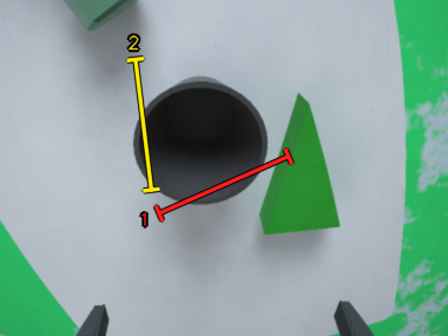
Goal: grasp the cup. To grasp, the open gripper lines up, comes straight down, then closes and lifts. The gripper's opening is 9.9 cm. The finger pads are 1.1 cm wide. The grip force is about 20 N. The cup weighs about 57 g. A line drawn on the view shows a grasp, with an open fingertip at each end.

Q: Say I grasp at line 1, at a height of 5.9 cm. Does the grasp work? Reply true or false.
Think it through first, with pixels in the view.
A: Open fingertips: (159, 213) and (288, 156)
Way in: clear.
The fingers overlap it by 1.3 cm from their tips.
They only catch its edge, so the first finger pushes it aside.
Answer: false
